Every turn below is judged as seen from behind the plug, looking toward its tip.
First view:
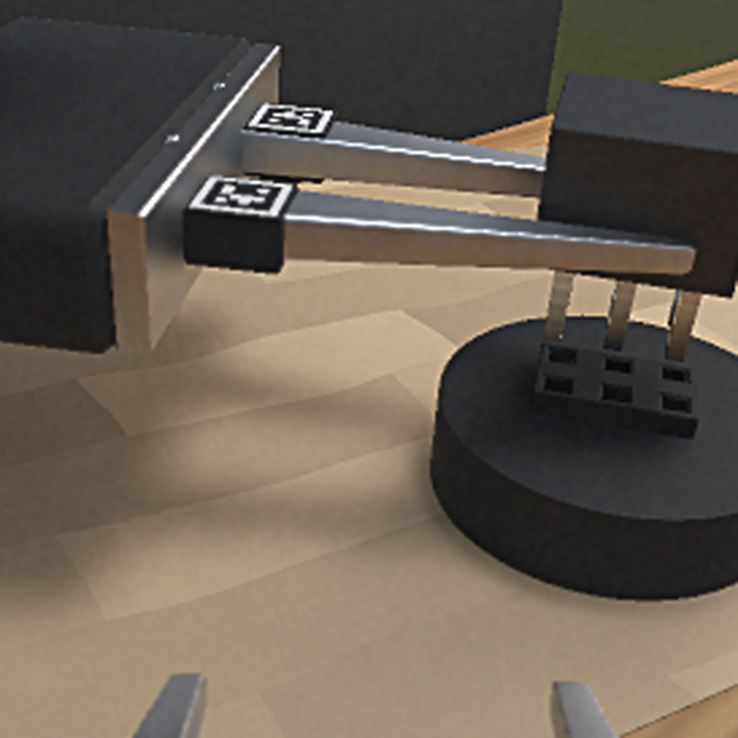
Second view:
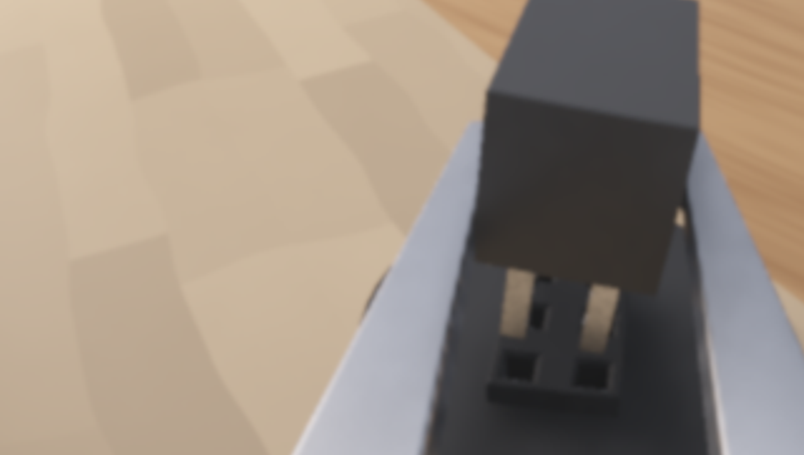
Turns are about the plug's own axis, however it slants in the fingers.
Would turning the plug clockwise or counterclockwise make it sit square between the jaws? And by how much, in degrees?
Counterclockwise, 6°
